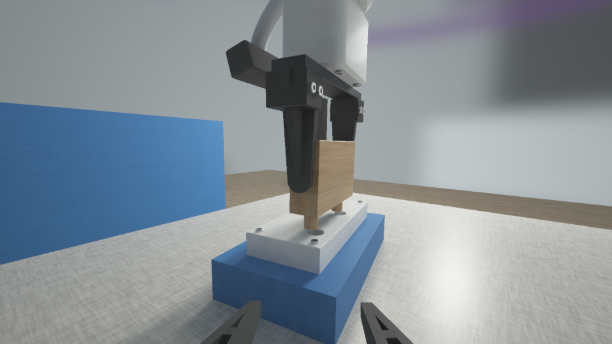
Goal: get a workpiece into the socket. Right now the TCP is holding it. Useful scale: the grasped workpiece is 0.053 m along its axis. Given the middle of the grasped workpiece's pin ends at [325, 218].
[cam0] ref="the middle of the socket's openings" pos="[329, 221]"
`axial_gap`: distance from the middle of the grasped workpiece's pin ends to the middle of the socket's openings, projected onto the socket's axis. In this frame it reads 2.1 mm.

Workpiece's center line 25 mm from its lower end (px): [326, 182]
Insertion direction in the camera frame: [-0.01, 0.99, 0.12]
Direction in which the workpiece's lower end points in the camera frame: [-0.03, 0.99, 0.12]
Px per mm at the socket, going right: 1.5
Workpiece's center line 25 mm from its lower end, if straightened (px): [326, 182]
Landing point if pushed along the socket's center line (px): [325, 221]
